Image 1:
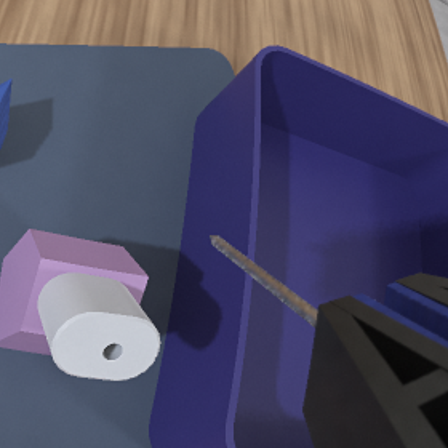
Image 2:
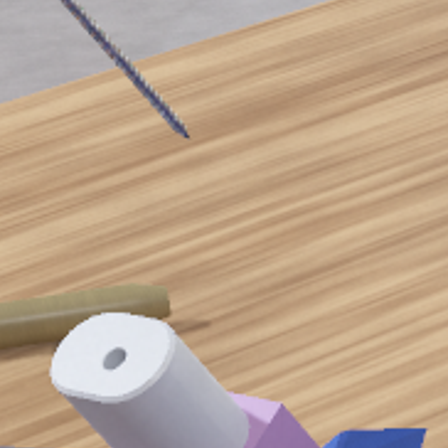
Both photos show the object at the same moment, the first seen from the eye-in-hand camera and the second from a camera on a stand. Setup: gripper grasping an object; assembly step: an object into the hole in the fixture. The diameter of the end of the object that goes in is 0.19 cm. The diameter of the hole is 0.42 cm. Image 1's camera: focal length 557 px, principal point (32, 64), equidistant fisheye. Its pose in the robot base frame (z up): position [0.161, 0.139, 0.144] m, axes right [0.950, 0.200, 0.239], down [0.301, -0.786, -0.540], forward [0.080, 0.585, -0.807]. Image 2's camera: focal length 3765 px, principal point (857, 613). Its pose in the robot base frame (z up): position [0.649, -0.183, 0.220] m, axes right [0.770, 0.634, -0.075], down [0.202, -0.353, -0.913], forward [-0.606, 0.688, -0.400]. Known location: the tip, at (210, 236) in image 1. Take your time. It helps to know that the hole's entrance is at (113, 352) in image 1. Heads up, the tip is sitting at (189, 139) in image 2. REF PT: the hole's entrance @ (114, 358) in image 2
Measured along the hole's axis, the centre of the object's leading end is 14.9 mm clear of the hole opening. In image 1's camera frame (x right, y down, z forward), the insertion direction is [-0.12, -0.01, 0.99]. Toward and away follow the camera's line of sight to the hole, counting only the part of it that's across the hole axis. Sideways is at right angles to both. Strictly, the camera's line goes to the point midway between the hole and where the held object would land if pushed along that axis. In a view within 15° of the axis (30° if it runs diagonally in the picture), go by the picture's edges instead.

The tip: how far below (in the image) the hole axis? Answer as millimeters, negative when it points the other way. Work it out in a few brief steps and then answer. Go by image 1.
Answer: Tip at (210, 236), hole at (113, 352)
Gap along the axis ≈ 14.9 mm
Pushed straight in, it lands at (179, 214)
Its miss has a component of 133.2 px up in the image
Scale that way ≈ 4.46 px/mm
Offset = 133.2 / 4.46 = 29.9 mm
=> -29.9

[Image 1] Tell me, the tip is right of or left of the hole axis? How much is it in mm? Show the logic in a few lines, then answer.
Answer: Tip at (210, 236), hole at (113, 352)
Gap along the axis ≈ 14.9 mm
Pushed straight in, it lands at (179, 214)
Its miss has a component of 58.8 px right
Scale that way ≈ 4.72 px/mm
Offset = 58.8 / 4.72 = 12.5 mm
=> Right, 12.5 mm
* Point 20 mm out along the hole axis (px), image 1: (141, 404)
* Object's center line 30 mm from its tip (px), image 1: (295, 302)
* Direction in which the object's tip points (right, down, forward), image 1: [-0.07, -0.01, 1.00]
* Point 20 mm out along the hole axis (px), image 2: (42, 279)
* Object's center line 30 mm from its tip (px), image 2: (76, 9)
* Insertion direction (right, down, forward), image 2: [0.39, 0.55, 0.74]
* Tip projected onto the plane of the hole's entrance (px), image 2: (239, 200)
